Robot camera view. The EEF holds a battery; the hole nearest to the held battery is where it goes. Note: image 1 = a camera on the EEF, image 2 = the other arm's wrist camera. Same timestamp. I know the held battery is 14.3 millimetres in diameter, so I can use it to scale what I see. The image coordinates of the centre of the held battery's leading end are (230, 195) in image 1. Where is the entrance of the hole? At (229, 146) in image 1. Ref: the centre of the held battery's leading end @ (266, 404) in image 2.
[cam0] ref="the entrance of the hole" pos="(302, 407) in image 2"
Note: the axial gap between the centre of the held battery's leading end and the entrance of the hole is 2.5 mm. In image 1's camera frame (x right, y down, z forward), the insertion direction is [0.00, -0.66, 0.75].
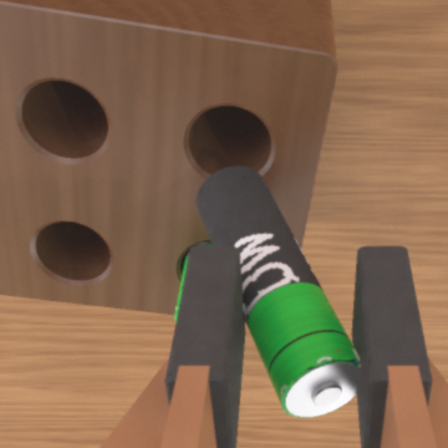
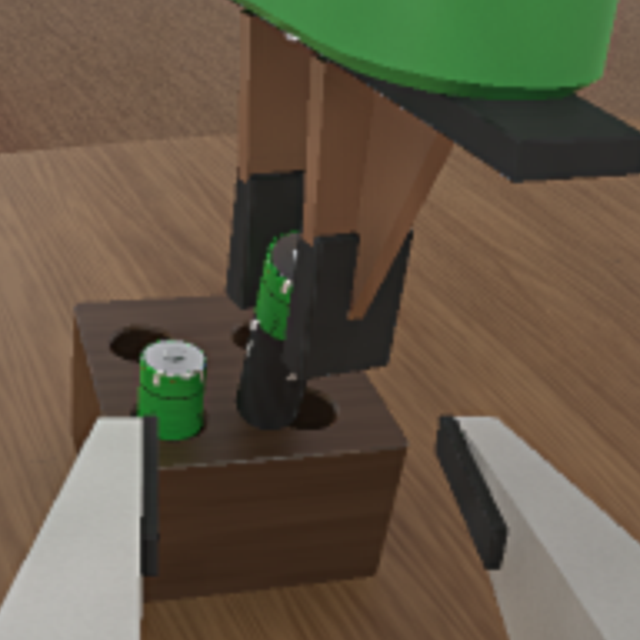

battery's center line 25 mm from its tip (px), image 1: (272, 280)
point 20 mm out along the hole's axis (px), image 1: (221, 203)
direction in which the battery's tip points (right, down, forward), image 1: [-0.35, -0.71, 0.62]
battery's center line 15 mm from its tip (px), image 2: (277, 365)
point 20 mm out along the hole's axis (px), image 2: (314, 332)
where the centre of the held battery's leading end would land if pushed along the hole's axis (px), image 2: (265, 413)
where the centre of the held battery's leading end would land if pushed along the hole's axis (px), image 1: (231, 188)

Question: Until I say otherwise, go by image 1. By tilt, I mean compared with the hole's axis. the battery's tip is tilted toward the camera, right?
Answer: yes

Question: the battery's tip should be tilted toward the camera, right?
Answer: no

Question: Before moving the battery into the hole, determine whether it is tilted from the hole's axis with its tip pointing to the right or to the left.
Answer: left

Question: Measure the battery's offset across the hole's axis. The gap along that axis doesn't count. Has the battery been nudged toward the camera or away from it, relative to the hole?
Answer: Away from it

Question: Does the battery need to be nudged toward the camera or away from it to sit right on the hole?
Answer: Toward it

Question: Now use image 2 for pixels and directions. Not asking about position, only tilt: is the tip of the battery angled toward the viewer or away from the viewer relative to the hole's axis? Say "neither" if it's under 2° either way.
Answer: away
